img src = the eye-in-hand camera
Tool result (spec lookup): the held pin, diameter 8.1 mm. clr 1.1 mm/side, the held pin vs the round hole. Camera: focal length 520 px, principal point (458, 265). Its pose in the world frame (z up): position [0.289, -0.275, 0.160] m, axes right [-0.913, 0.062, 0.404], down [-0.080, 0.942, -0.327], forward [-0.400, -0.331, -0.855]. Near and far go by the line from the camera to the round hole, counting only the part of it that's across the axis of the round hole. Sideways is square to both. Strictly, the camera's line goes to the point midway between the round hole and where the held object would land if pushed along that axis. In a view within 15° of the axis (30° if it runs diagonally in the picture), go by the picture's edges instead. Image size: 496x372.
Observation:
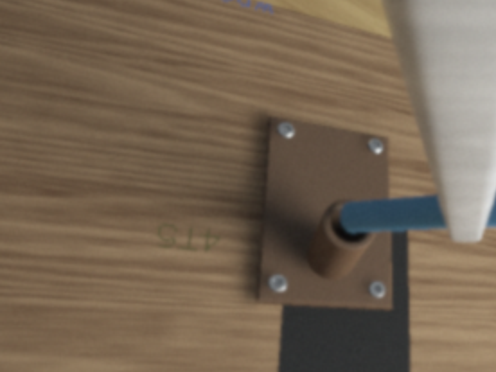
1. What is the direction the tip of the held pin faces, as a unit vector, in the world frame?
[0.51, -0.25, -0.82]
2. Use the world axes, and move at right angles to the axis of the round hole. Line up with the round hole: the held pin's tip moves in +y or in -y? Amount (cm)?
0.00 cm
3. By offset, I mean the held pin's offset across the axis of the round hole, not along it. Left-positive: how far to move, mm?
-0.9 mm
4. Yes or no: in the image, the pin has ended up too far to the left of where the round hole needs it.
Yes
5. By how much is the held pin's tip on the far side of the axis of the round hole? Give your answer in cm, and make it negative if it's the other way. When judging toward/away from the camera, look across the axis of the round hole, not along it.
-0.04
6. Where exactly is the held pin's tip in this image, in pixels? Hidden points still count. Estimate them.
(349, 217)
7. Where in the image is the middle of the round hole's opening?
(350, 223)
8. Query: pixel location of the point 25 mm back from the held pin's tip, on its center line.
(422, 212)
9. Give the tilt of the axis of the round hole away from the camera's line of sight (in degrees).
27 degrees
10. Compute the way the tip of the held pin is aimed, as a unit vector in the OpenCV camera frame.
[-0.82, -0.01, 0.58]
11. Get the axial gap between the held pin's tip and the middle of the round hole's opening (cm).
0.39 cm
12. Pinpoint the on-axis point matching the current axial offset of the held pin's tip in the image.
(353, 217)
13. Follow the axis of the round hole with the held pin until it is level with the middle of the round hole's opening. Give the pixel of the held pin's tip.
(346, 223)
